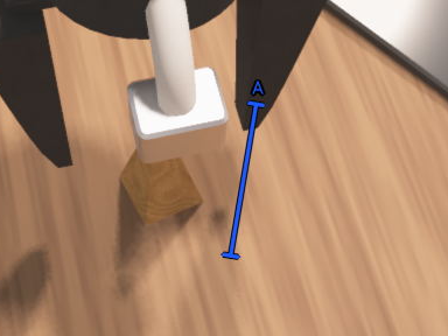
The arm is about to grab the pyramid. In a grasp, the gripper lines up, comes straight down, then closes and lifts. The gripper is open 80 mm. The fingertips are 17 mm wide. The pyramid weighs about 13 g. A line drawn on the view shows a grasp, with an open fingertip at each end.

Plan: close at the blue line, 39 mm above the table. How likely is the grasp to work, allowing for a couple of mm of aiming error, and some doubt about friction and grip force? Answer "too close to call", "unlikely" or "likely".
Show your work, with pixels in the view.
Open fingertips: [230, 255] and [256, 104]
Way in: clear.
Between the pads: nothing. They close 24 mm to the side of it.
Answer: unlikely
